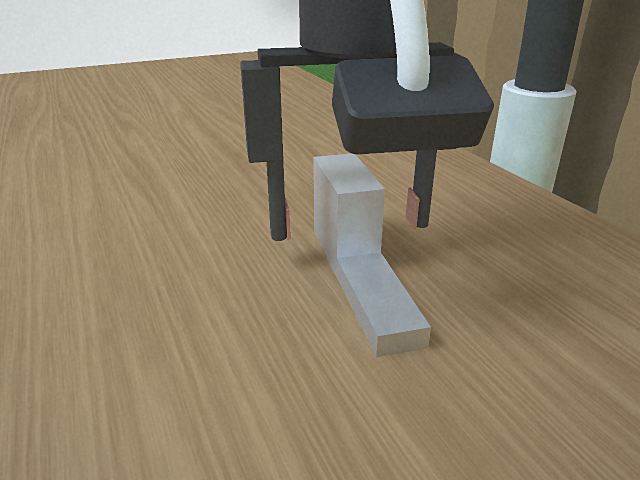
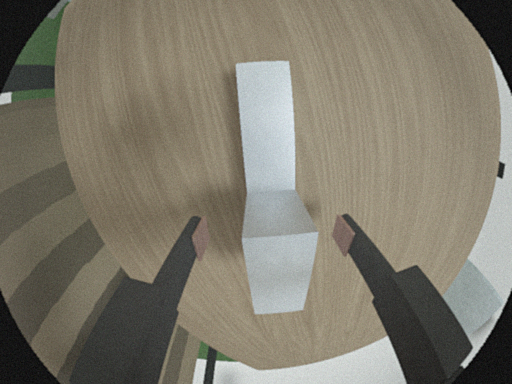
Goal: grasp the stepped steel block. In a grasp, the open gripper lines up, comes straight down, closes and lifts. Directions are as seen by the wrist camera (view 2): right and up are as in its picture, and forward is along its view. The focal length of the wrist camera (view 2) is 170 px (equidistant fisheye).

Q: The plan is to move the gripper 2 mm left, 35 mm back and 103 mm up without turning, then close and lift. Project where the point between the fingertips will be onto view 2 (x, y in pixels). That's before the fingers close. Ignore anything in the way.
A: (272, 43)

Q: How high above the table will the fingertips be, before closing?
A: 16 mm

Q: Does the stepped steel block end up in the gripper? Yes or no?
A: No
